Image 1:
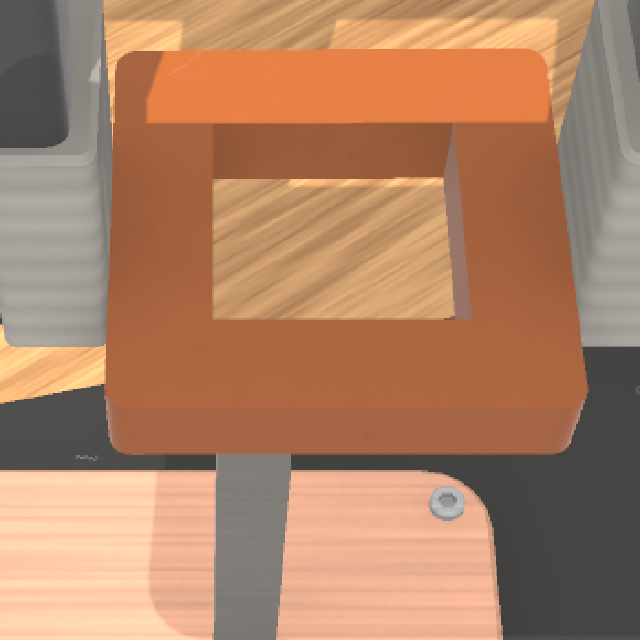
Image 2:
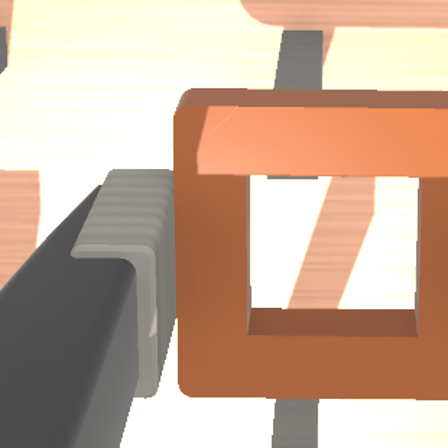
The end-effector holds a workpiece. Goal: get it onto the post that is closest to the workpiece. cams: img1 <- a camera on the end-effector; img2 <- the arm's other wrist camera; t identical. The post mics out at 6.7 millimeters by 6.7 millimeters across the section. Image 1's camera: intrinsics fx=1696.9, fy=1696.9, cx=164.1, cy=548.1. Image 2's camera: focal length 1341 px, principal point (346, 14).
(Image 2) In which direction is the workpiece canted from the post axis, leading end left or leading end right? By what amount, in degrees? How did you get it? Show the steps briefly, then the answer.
Leading end at (333, 233)
10 mm back along its center line: (333, 272)
If it were straight, that would be at (333, 271)
The difference has a component of 0.1 px left
At about 9.56 px/mm, that's 0.1 / 9.56 = 0.0 mm
Its tail end leans asin(0.0 / 10) = 0° that way
=> 0°

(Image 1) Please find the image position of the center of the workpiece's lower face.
(331, 271)

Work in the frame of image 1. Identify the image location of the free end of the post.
(253, 439)

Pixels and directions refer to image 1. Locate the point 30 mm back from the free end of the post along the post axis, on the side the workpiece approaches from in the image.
(263, 224)

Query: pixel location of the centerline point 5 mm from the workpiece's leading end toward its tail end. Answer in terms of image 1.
(336, 230)

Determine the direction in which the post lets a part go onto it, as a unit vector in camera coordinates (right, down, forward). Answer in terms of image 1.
[0.02, 0.48, 0.88]

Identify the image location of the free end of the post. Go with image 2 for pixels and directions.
(292, 155)

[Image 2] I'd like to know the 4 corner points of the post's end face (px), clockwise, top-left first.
(266, 131), (318, 131), (318, 180), (266, 179)

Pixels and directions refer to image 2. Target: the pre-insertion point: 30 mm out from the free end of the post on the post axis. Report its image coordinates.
(282, 253)

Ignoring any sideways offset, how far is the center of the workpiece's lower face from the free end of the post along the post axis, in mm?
24.4 mm

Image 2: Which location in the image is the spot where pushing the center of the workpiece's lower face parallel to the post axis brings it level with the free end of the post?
(334, 156)

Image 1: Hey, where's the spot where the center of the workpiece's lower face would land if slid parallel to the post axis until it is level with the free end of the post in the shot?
(313, 439)
